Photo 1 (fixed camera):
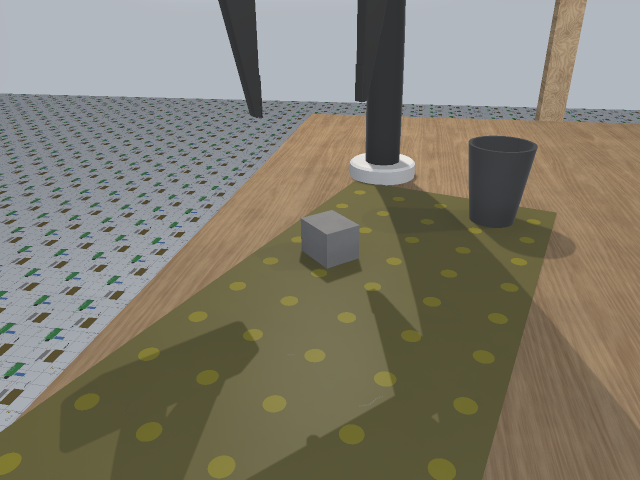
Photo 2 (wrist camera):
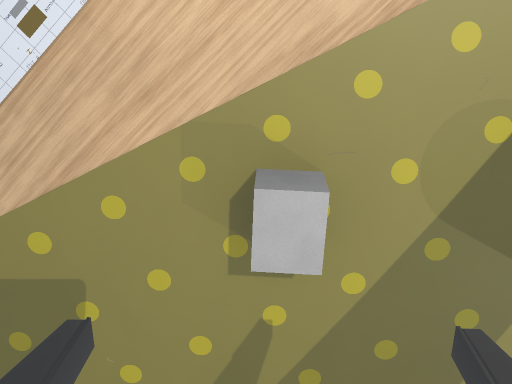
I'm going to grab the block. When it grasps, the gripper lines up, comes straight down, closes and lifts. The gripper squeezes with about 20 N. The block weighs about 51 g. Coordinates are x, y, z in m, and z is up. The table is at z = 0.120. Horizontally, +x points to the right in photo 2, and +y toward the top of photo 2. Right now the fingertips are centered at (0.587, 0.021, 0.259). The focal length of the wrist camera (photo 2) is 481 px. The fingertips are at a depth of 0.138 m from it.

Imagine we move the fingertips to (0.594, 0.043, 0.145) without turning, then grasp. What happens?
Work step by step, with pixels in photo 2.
Open fingertips: (183, 157) and (392, 159)
Their height above the table: 0.025 m
Way in: clear.
Between the pads: nothing. They close 0.008 m to the side of it.
Answer: The fingers miss it, and close on air.

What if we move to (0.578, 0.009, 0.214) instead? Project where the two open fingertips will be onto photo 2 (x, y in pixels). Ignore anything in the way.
(114, 288) and (382, 294)
